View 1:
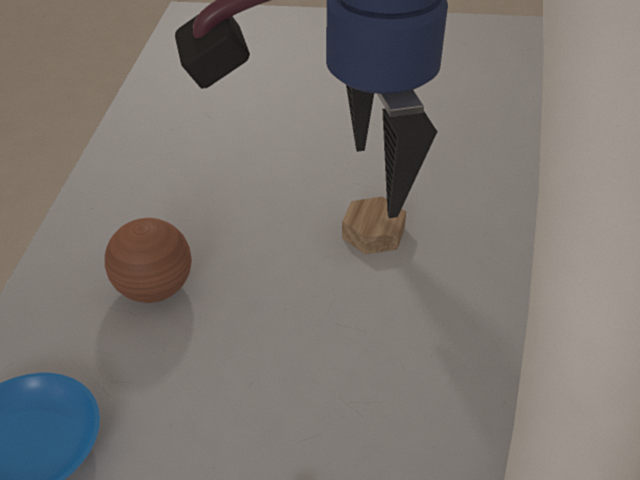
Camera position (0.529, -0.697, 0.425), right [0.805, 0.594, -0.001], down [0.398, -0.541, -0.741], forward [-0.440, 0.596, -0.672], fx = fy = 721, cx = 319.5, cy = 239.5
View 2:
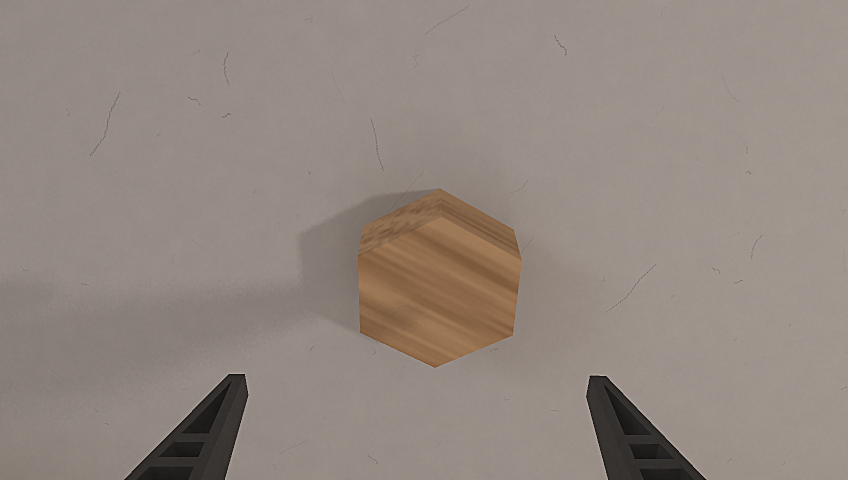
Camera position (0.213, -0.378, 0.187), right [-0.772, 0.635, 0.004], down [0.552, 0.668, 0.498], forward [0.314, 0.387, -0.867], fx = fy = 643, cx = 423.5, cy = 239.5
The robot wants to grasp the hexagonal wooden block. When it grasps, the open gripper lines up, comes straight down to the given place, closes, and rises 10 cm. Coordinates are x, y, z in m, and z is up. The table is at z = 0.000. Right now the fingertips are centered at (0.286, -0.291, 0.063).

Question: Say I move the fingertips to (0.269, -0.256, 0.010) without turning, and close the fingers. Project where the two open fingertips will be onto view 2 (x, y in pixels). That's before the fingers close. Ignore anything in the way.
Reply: (394, 310) and (650, 311)

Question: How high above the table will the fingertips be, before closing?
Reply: 0.010 m

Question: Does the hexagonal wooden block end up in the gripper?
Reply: No
